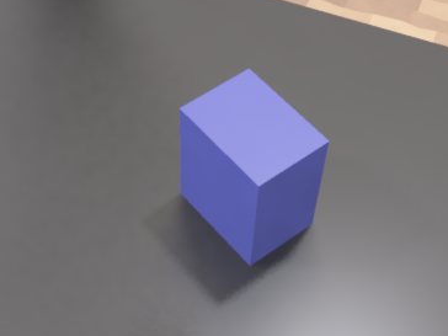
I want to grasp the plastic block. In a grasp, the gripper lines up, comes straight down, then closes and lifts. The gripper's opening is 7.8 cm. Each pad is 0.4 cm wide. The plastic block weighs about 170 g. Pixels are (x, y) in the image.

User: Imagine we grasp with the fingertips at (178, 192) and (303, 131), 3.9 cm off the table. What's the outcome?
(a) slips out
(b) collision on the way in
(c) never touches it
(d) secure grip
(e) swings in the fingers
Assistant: d
